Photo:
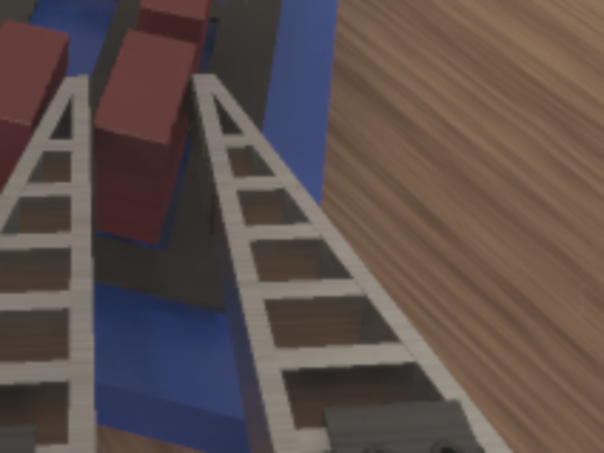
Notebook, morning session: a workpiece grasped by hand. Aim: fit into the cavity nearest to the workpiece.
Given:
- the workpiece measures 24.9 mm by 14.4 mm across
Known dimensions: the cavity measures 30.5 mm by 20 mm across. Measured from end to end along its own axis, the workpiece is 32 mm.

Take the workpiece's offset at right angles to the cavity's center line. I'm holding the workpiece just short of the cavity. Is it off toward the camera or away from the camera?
It's off toward the camera.
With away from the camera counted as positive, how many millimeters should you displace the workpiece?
2.9 mm
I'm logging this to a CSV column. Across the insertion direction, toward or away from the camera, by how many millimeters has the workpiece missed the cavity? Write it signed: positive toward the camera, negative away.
2.9
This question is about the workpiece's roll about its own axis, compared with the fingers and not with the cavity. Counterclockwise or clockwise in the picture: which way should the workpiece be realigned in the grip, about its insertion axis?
counterclockwise
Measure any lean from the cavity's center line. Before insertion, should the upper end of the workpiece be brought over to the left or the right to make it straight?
right
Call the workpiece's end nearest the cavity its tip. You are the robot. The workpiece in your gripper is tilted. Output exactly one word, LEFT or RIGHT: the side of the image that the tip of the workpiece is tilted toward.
RIGHT
